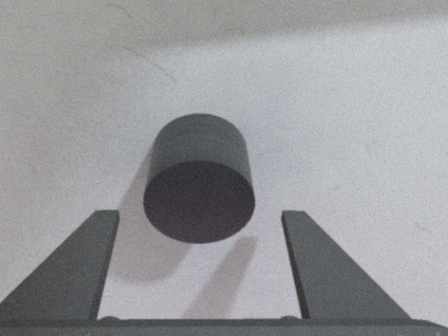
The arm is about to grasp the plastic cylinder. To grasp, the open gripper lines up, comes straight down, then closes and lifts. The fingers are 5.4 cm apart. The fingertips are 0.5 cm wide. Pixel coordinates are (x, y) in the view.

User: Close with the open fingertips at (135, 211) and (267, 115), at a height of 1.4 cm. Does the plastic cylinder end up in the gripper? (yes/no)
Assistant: yes
